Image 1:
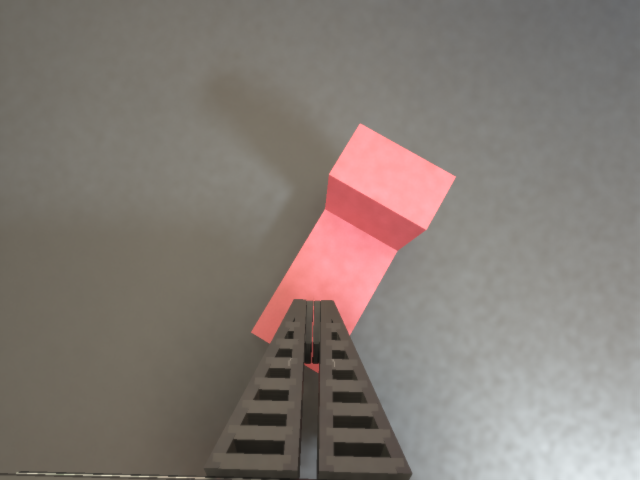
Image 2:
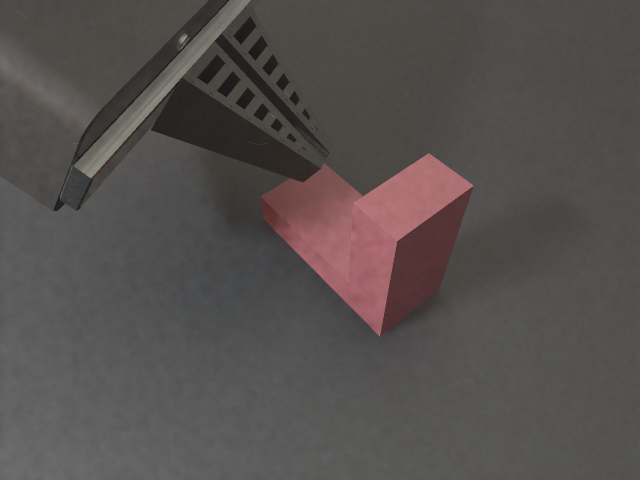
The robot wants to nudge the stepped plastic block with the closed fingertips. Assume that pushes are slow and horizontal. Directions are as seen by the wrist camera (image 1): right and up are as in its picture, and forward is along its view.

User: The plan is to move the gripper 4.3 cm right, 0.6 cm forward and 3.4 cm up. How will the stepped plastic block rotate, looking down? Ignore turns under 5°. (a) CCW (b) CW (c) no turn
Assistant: a

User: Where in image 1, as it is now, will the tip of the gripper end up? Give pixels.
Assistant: (442, 205)

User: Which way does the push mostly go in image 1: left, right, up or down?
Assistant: right

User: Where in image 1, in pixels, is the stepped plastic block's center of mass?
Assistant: (353, 242)

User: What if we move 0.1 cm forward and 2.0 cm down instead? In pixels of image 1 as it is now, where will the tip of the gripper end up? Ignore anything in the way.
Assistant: (313, 374)

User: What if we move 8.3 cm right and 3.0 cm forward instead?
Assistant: (528, 298)

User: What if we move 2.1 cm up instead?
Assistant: (313, 246)
